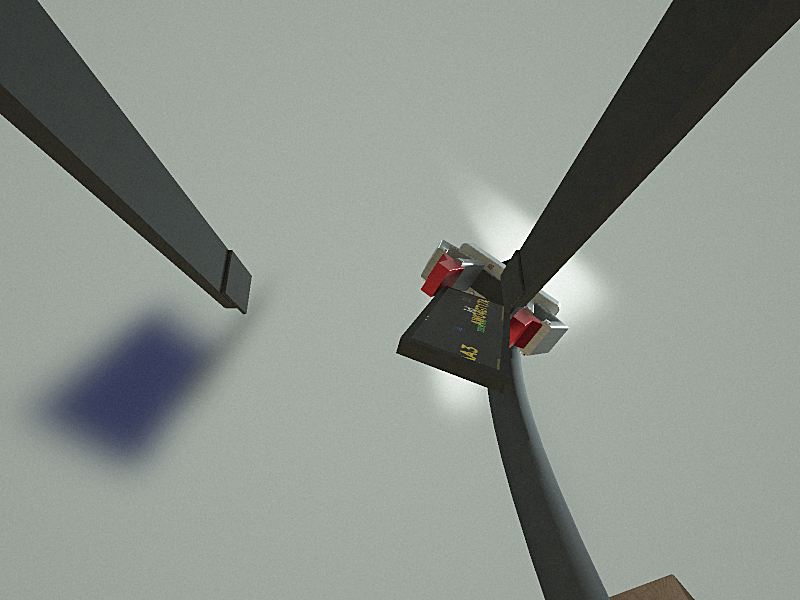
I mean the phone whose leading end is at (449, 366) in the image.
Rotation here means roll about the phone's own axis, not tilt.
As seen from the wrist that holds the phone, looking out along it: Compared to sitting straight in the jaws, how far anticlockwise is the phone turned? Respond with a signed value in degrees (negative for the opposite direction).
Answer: -16
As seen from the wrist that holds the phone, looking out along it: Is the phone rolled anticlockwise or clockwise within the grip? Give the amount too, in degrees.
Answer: clockwise, 16°
